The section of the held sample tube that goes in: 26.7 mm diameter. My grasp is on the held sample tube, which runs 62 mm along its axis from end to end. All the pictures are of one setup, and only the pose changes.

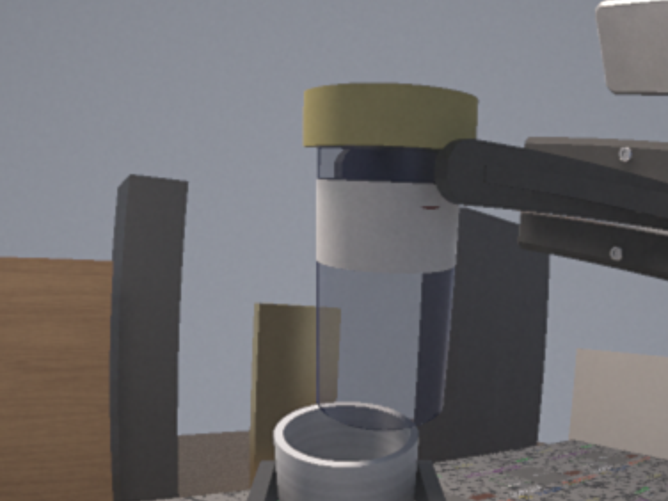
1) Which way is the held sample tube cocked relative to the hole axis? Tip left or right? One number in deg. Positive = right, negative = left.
-1
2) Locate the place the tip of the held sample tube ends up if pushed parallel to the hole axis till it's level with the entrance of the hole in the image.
(378, 434)

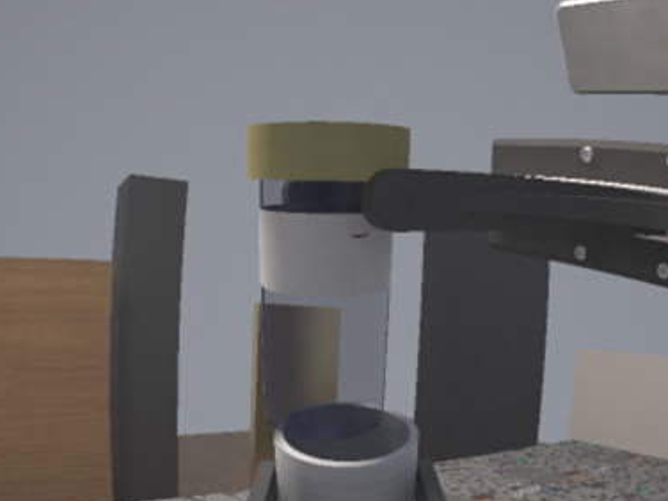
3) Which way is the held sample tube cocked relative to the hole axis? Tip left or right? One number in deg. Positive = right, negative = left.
-1
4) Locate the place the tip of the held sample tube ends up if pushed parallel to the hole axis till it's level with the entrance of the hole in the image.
(324, 421)

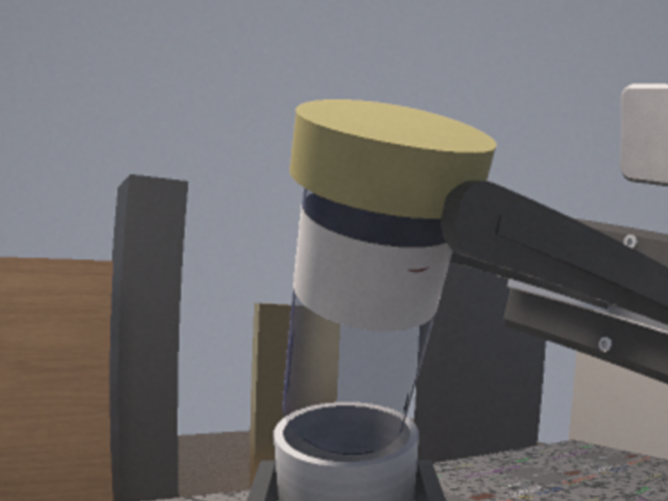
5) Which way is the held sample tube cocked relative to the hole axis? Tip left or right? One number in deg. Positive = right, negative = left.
-8
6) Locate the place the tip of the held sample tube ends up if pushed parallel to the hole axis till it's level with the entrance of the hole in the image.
(343, 430)

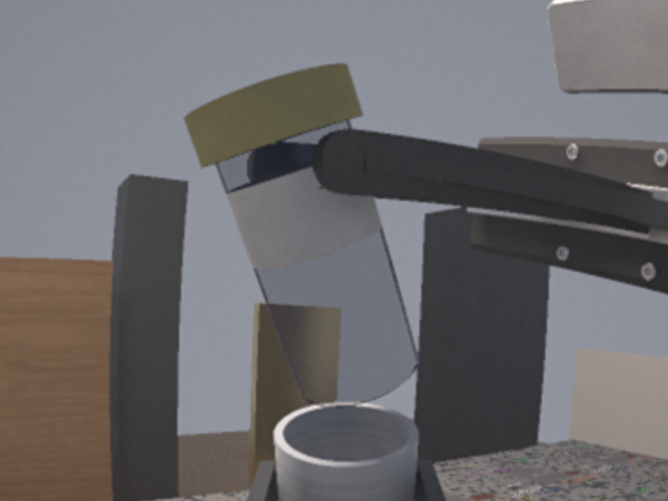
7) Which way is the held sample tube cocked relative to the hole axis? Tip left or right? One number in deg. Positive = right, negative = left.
17
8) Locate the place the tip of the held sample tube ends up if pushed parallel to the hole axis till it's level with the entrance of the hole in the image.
(359, 425)

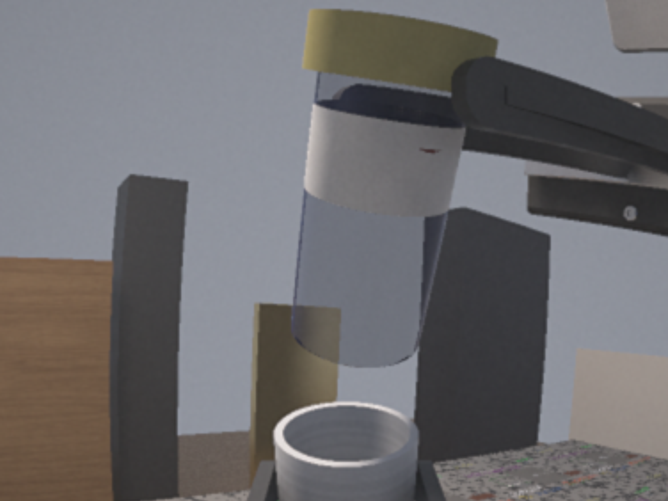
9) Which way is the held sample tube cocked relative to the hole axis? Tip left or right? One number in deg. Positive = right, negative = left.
-7
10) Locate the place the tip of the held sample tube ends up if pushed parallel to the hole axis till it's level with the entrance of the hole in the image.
(354, 428)
